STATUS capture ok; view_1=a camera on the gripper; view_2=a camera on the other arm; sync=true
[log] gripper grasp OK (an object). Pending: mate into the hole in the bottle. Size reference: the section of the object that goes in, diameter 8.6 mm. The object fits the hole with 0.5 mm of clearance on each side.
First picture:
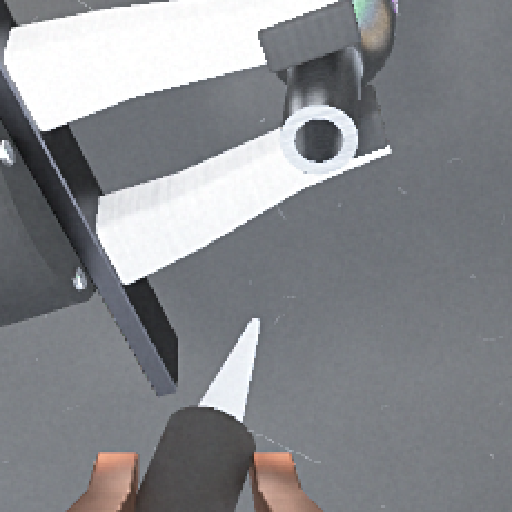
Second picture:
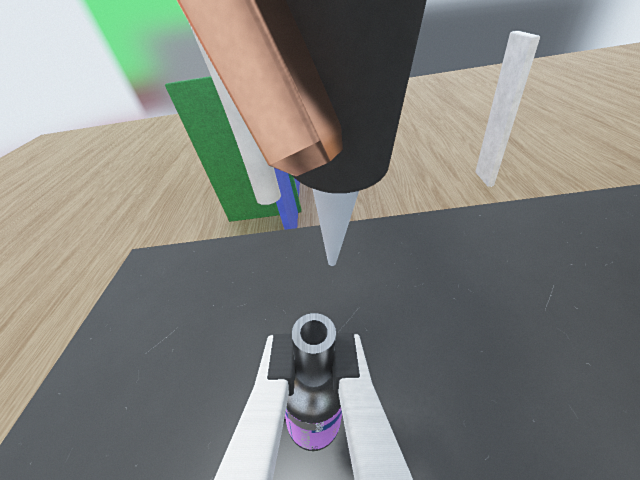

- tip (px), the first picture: (255, 321)
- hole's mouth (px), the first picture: (318, 140)
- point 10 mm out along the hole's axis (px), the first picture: (316, 170)
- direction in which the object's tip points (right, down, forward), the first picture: [0.30, -0.77, 0.56]
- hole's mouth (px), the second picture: (313, 332)
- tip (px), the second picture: (332, 262)
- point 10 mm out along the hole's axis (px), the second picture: (313, 315)
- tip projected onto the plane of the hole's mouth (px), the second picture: (326, 360)
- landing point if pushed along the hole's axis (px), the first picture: (275, 169)
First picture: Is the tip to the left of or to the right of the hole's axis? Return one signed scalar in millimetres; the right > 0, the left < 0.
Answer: -7.8
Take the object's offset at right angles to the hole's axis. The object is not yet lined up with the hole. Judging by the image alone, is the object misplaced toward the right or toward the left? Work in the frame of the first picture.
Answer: Toward the left
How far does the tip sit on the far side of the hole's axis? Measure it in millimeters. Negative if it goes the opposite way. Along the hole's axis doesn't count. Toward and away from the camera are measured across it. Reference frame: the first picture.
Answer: 7.3
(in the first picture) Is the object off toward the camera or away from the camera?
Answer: away from the camera
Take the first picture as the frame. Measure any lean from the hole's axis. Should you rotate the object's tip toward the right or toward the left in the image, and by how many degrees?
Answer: Toward the left, 10°
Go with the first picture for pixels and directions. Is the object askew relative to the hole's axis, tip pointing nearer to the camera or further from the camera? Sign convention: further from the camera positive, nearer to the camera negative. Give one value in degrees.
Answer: -3
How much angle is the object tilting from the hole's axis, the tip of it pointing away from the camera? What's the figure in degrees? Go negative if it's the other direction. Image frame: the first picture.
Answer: -3
